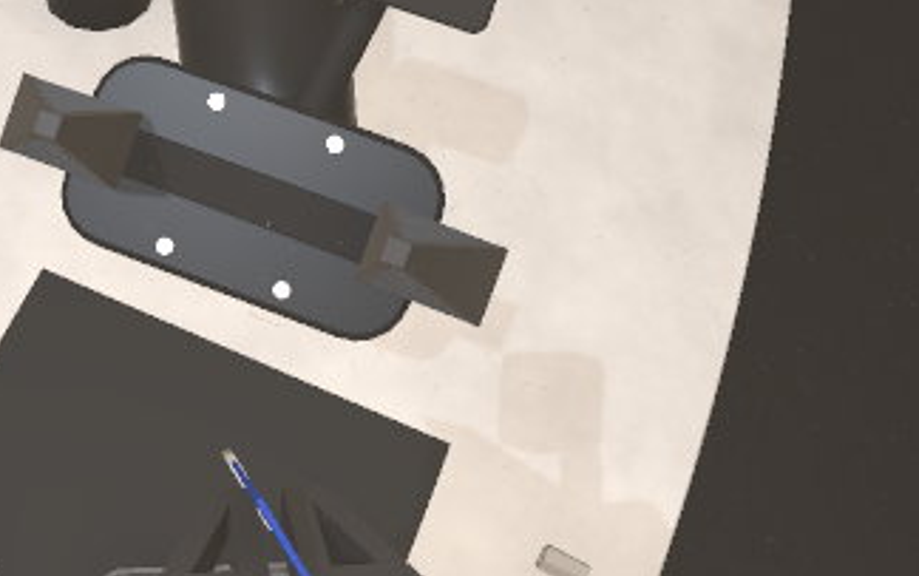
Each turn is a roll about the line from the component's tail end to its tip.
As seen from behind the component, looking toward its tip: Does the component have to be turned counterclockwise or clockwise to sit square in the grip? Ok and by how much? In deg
clockwise, 30 degrees

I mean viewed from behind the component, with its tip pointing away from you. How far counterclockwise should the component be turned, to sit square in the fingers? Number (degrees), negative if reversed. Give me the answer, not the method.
-30

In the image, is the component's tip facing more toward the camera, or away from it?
away
